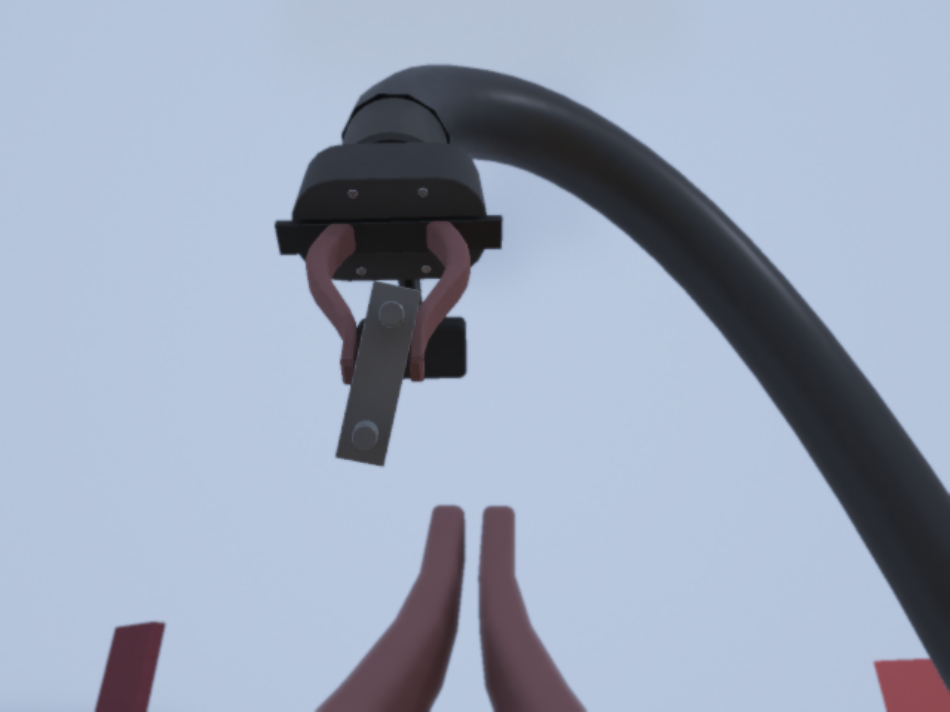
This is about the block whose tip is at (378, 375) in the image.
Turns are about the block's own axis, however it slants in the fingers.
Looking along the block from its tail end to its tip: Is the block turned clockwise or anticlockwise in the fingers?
Anticlockwise

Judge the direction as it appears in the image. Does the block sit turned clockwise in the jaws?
Yes

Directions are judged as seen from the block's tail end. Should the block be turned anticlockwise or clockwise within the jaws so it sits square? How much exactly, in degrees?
Clockwise, 14 degrees
